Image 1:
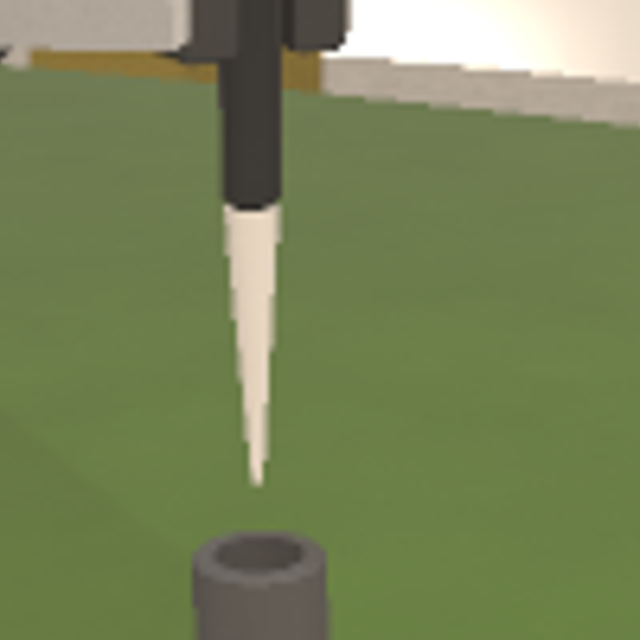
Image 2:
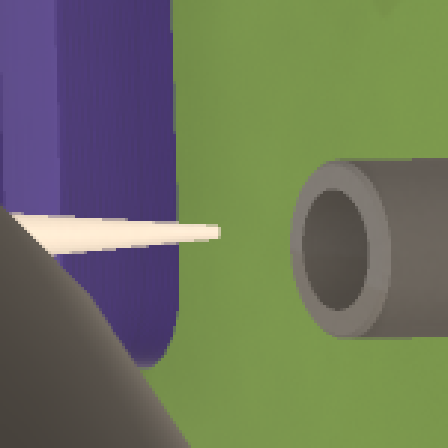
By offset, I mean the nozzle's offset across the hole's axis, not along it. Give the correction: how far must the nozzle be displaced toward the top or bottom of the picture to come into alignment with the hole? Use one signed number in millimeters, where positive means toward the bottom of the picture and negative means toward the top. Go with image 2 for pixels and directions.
+2 mm

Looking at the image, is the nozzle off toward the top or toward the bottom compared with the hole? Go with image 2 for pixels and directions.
It's off toward the top of the image.

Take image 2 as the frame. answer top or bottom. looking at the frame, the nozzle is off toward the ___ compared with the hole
top

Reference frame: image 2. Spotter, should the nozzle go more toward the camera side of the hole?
Yes

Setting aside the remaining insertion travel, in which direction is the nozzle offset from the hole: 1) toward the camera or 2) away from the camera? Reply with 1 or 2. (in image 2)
2

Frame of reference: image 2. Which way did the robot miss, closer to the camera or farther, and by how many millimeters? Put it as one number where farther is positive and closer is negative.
+1 mm
